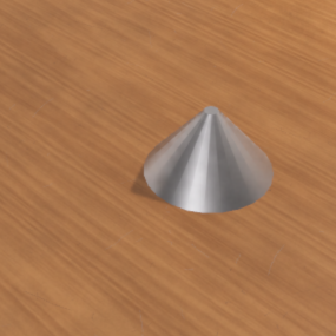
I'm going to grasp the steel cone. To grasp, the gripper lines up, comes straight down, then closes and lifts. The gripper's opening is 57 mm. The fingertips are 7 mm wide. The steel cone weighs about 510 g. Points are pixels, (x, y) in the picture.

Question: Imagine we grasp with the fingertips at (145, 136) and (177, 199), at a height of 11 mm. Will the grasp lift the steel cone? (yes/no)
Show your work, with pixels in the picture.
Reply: Way in: clear.
The fingers overlap it by 2 mm from their tips.
They only catch its edge, so the first finger pushes it aside.
Answer: no
